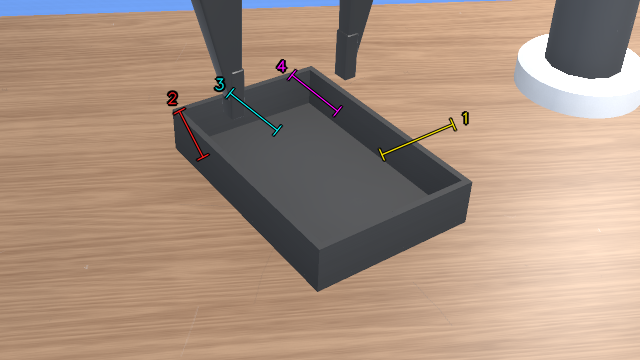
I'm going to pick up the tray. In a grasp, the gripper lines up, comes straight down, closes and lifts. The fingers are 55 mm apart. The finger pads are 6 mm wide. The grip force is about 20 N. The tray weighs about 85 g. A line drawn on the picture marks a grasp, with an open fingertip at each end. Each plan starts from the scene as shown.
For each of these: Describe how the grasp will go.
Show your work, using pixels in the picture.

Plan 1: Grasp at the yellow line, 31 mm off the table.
Open fingertips: [381, 154] and [453, 124]
Way in: clear.
Between the pads: nothing. They close 3 mm short of it.
Answer: The fingers miss it, and close on air.

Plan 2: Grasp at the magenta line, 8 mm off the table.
Open fingertips: [292, 75] and [337, 111]
Way in: a finger hits the tray at [343, 89].
Answer: A finger hits the tray on the way in.

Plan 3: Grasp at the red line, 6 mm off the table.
Open fingertips: [179, 111] and [203, 157]
Way in: a finger hits the tray at [203, 131].
Answer: A finger hits the tray on the way in.
